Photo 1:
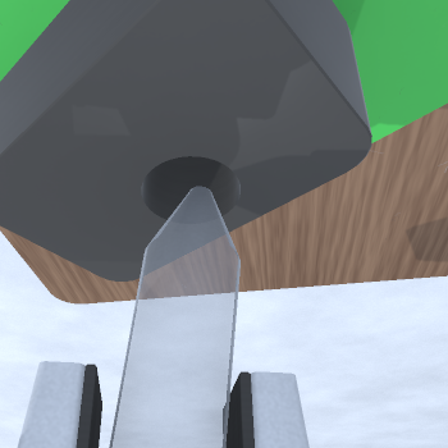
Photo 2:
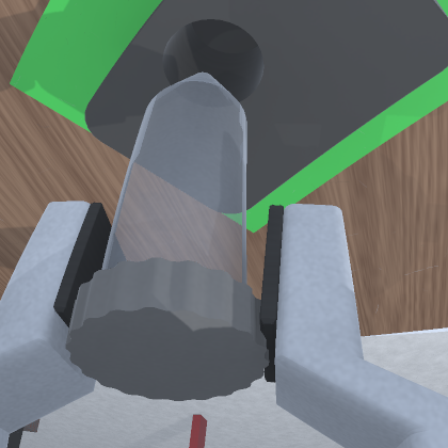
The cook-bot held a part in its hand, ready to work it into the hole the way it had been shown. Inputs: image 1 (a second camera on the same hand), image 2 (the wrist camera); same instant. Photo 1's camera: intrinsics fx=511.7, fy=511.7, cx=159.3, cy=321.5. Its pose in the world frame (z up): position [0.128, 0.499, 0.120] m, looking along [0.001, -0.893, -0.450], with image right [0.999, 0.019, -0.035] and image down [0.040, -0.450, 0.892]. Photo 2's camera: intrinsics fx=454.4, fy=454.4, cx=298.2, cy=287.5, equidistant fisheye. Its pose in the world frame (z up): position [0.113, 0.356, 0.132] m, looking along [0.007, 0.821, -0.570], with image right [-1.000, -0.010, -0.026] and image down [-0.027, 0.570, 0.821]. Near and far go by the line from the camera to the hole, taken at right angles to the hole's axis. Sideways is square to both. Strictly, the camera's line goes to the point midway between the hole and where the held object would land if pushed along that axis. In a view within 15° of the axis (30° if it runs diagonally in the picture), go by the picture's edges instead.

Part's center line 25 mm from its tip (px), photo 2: (191, 145)
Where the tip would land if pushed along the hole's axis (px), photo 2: (204, 76)
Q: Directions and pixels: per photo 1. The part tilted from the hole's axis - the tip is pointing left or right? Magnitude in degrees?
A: 6° right
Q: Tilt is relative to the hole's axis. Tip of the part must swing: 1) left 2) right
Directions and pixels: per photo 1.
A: 1
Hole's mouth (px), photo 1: (190, 193)
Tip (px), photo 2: (202, 81)
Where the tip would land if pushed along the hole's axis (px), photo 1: (200, 185)
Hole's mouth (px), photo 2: (212, 65)
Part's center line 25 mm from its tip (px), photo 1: (188, 287)
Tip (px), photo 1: (200, 193)
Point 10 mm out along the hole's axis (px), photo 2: (204, 86)
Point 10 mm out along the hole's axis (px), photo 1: (190, 227)
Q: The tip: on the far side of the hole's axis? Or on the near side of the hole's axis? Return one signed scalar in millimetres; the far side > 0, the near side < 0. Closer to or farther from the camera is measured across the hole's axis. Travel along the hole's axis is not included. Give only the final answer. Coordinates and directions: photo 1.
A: -2.7
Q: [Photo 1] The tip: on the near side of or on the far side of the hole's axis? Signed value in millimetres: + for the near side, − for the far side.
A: 2.7
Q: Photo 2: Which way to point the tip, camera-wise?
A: Toward the camera.
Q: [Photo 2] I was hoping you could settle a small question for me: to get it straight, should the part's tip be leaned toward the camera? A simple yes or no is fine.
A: Yes
